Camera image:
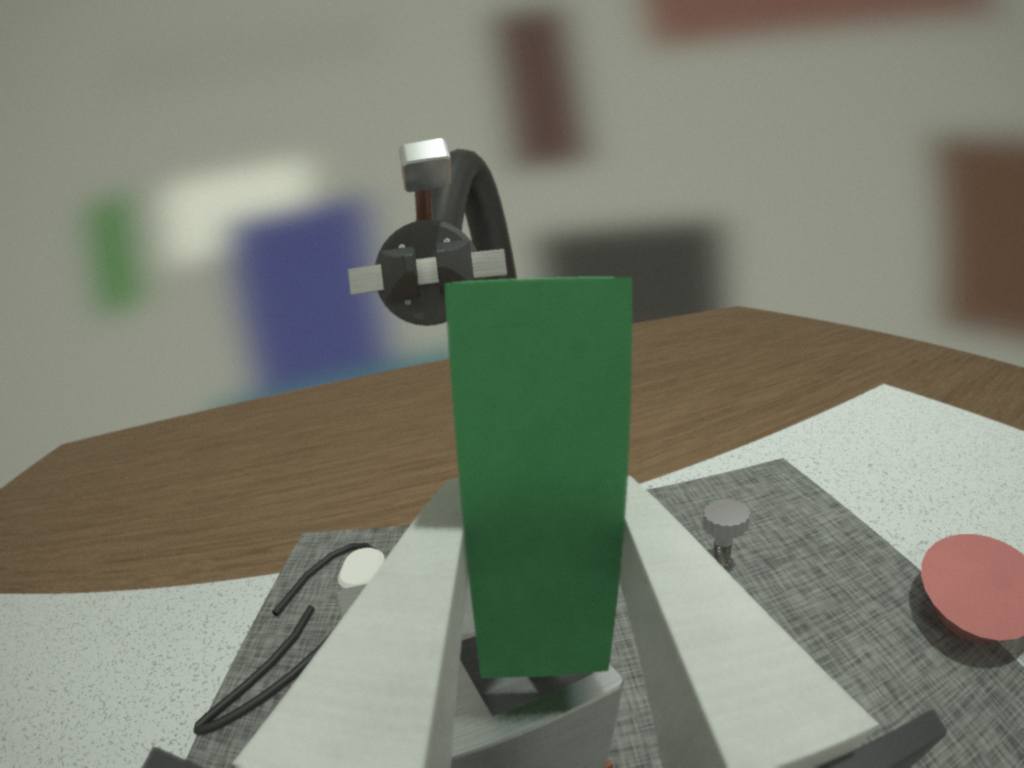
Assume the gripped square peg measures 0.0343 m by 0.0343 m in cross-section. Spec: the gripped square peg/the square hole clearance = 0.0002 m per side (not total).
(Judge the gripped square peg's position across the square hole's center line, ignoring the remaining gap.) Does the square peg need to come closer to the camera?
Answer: No.
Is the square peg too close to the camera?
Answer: Yes.
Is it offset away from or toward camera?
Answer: Toward
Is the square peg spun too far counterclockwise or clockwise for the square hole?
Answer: Clockwise
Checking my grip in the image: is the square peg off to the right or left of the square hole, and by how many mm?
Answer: Right, 7.2 mm
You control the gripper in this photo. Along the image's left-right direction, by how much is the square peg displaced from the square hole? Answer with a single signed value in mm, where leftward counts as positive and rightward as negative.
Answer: -7.2 mm
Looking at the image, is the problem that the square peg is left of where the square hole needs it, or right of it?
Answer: It's right of it.
